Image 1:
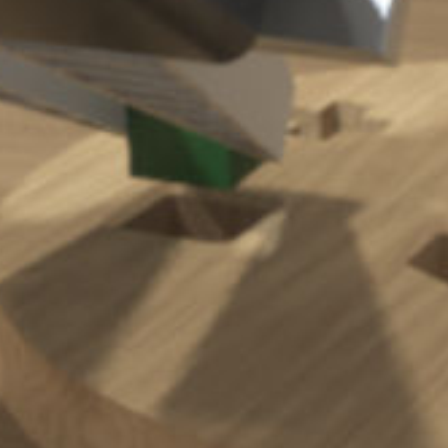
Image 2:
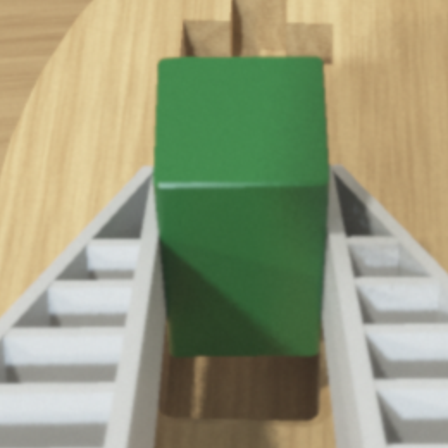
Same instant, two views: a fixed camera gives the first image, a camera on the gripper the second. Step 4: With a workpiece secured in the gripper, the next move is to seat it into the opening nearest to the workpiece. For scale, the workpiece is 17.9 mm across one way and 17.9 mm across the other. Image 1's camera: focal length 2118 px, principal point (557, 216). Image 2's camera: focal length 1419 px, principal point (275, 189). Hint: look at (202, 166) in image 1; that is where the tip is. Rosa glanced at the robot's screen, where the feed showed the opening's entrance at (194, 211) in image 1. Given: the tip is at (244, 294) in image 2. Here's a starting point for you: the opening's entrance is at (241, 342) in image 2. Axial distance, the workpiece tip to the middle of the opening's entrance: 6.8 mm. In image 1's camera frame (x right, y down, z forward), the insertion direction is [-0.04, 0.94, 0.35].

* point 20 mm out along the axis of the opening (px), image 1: (192, 92)
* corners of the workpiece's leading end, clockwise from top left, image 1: (126, 177), (175, 142), (276, 155), (231, 191)
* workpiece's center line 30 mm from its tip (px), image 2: (241, 135)
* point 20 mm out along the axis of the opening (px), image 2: (240, 246)
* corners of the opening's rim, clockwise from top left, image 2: (167, 275), (321, 279), (320, 415), (155, 409)
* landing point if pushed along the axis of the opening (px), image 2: (244, 325)
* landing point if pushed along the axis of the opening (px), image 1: (203, 206)
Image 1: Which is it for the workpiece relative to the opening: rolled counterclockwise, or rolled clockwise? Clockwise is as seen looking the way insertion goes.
counterclockwise
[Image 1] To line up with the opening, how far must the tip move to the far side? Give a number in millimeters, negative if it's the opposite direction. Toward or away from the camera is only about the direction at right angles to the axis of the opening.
-2
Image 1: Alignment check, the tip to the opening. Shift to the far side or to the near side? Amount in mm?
near side, 2 mm
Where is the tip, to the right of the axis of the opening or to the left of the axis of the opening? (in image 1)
right
